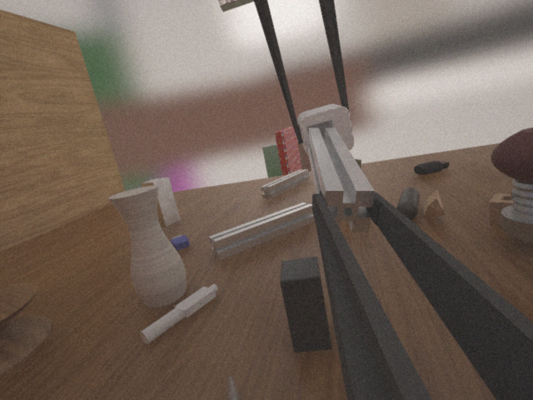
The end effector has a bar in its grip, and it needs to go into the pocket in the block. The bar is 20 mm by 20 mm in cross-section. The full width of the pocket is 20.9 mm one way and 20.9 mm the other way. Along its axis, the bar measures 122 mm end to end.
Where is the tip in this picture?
(321, 140)
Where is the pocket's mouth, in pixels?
(321, 135)
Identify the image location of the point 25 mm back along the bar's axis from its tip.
(324, 149)
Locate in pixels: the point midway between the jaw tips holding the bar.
(342, 200)
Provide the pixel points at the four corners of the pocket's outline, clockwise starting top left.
(306, 126), (331, 119), (336, 144), (312, 151)
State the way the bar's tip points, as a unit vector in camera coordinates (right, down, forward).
[0.07, -0.43, 0.90]
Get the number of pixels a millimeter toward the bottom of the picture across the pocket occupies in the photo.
1.2
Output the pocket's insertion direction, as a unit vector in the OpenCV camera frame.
[0.01, -0.36, 0.93]
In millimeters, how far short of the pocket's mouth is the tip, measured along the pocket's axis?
Hard to tell when looking along the axis: roughly 0 to 25 mm. A side view would settle it.
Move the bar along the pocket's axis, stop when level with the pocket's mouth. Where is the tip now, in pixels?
(319, 138)
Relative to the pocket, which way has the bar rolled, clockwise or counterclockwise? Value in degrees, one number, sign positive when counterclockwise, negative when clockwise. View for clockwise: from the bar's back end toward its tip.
-14
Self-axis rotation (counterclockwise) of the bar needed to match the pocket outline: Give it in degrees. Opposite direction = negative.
14
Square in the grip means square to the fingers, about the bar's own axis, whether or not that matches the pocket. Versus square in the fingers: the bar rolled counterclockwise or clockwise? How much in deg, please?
0°
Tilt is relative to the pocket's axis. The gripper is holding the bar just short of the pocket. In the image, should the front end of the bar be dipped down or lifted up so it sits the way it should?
down
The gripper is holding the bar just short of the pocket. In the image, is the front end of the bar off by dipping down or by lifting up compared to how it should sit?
up
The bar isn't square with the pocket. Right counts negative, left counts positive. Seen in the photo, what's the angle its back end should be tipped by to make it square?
-3°
